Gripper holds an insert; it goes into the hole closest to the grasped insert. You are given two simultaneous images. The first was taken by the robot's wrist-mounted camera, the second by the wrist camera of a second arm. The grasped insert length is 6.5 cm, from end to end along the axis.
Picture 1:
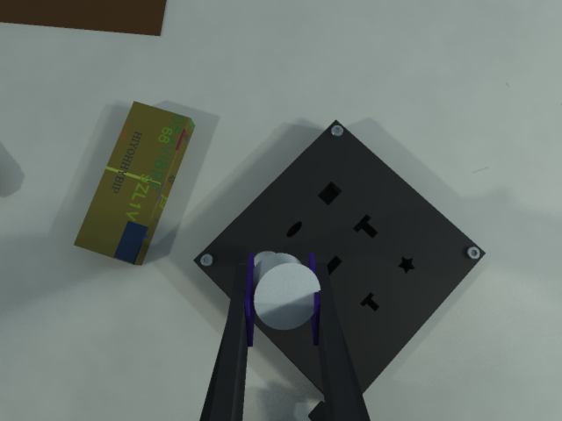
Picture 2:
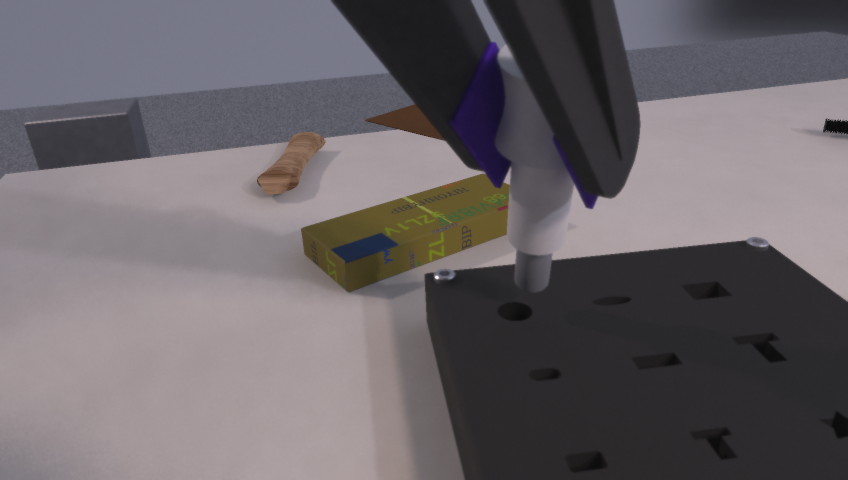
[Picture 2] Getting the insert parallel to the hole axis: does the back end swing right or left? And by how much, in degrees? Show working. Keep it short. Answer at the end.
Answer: Tip at (531, 280)
30 mm back along its center line: (540, 193)
If it were straight, that would be at (535, 175)
The difference has a component of 5.4 px right
At about 4.23 px/mm, that's 5.4 / 4.23 = 1.3 mm
Its back end leans asin(1.3 / 30) = 2° that way, so its tip points left
Answer: left, 2°
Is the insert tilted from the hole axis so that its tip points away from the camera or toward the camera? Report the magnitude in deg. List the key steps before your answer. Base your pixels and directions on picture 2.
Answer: If it were straight, the insert would be seen about 60° from end-on
It's seen about 43° from end-on
Its back end leans 60 - 43 = 17° toward the camera, so its tip points away from the camera
Answer: away, 17°
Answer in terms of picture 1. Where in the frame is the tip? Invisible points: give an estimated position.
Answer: (262, 260)
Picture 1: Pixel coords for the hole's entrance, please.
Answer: (257, 266)
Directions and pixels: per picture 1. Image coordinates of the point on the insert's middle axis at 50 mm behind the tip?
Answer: (280, 285)
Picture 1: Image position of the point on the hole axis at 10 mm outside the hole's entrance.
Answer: (256, 266)
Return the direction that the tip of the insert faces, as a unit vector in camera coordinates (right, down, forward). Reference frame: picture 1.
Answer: [-0.17, -0.05, 0.98]
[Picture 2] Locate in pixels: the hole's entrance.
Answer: (514, 311)
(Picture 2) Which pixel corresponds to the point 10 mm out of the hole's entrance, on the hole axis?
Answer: (515, 279)
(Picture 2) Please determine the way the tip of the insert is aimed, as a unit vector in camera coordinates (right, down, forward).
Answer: [0.04, 0.73, 0.69]
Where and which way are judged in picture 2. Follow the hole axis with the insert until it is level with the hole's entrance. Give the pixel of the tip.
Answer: (530, 310)
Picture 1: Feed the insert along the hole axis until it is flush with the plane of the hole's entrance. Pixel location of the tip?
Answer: (263, 261)
